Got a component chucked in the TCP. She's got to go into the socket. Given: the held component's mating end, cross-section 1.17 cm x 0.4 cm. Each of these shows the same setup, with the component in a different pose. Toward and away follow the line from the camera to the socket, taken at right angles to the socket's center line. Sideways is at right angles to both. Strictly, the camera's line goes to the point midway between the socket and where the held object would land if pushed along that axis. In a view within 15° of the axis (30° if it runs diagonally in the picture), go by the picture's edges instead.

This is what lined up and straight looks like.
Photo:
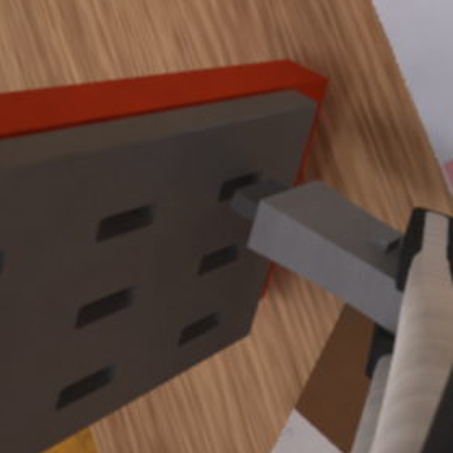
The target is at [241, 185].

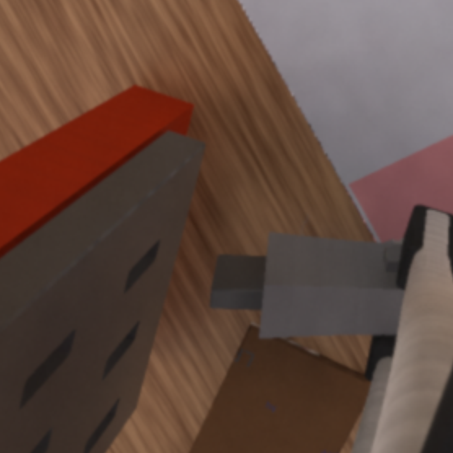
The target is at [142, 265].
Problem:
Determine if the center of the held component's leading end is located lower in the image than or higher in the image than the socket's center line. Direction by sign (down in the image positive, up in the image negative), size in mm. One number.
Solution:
-1.3
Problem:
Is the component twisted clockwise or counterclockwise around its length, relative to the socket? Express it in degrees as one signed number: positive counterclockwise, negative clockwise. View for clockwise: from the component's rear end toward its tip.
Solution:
0
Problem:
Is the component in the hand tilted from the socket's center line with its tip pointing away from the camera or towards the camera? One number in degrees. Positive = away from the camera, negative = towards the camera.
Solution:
-6
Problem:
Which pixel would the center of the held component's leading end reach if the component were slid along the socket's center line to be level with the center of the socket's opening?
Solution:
[151, 259]
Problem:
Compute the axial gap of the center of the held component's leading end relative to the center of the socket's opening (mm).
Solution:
11.3

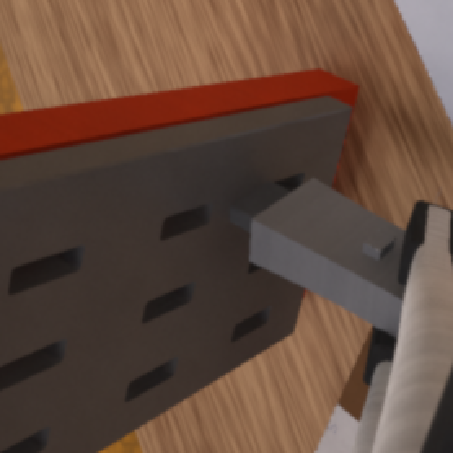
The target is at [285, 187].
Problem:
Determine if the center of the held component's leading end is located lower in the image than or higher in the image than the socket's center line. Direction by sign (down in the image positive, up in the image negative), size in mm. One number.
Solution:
5.6
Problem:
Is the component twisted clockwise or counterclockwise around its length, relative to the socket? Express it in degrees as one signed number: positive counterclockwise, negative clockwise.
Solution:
15
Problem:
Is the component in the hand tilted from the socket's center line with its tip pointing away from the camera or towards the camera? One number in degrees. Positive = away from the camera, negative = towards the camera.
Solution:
0
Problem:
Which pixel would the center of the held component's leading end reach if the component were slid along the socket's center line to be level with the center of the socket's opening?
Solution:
[249, 199]
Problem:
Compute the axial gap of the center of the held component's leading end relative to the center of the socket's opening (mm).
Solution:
0.1

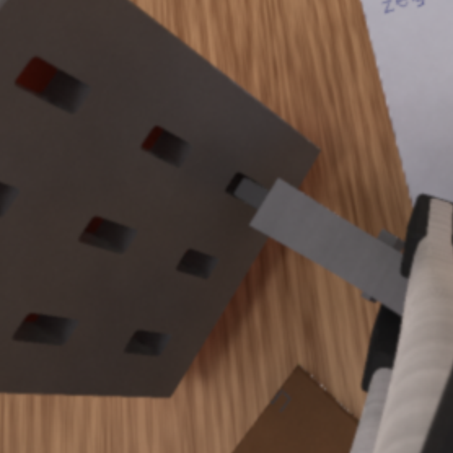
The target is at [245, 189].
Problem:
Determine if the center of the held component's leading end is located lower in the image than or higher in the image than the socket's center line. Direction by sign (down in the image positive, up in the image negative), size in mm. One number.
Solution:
-0.1
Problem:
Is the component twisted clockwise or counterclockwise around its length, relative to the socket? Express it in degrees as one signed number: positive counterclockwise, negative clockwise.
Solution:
0
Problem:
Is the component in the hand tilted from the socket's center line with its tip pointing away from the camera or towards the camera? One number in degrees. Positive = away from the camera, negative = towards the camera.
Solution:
0
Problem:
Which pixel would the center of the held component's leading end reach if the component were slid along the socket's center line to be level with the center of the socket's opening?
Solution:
[245, 188]
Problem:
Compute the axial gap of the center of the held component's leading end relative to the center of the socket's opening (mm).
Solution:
1.8

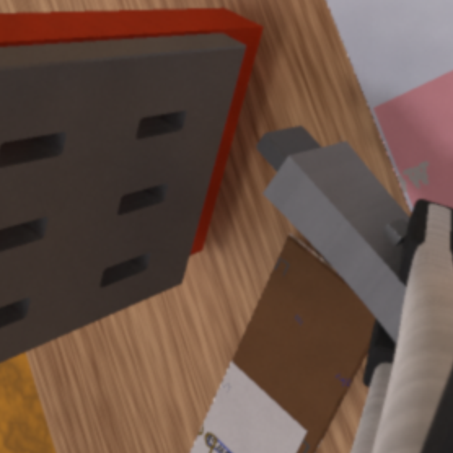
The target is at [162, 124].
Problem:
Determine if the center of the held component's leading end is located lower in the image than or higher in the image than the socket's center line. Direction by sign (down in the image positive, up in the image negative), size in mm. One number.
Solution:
-9.2
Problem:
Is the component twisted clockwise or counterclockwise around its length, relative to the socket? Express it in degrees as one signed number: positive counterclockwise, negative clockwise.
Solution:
0
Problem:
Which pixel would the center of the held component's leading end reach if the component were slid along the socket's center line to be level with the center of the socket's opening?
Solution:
[200, 92]
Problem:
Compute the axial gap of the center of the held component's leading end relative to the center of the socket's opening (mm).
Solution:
21.5

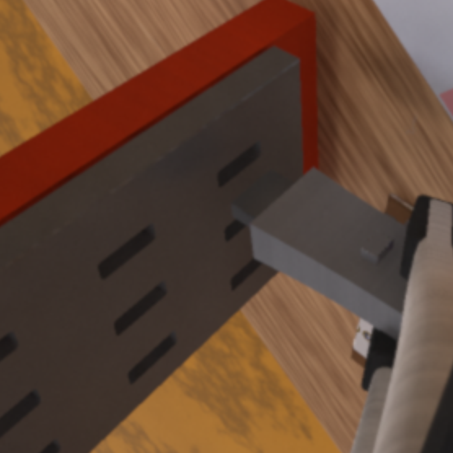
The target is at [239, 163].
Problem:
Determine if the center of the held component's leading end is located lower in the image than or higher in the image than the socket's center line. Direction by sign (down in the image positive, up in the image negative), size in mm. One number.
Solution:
3.6
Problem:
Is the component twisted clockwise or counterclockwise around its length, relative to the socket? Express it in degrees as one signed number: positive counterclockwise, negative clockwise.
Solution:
1
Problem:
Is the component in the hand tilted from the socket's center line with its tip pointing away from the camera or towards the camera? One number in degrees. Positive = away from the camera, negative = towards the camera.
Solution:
0
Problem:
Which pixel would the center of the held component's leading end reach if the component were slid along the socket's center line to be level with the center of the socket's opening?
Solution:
[225, 176]
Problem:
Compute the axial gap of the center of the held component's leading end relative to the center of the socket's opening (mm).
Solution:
7.3

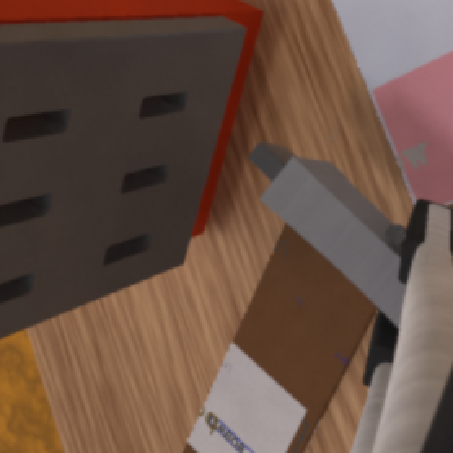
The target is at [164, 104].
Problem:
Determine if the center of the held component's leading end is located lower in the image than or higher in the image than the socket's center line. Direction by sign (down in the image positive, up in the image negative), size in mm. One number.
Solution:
-1.9
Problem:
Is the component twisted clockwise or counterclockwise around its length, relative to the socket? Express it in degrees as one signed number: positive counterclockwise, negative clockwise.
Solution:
-19
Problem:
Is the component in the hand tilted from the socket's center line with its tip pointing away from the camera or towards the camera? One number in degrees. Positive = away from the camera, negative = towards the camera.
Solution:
-8
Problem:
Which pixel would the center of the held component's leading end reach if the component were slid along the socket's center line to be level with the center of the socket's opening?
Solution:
[180, 102]
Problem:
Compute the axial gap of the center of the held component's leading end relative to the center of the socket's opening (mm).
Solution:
24.0

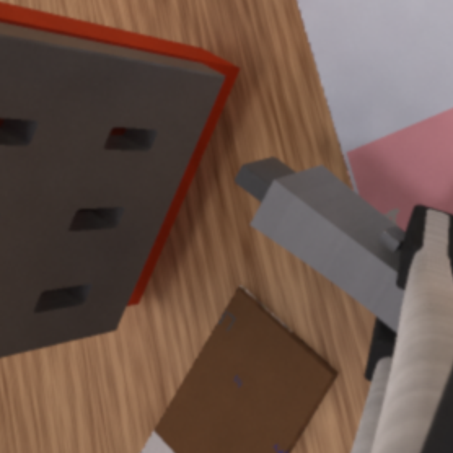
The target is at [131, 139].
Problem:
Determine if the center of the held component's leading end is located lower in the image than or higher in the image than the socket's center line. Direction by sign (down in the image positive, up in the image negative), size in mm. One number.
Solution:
-7.1
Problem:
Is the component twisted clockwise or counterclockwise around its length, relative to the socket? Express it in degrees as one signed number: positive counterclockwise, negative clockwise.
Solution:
7
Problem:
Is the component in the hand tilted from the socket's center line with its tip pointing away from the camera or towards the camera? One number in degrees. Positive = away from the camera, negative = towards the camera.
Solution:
-9
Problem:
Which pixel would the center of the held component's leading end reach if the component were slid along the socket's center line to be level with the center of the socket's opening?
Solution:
[177, 123]
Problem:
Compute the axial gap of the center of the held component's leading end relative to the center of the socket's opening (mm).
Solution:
21.1
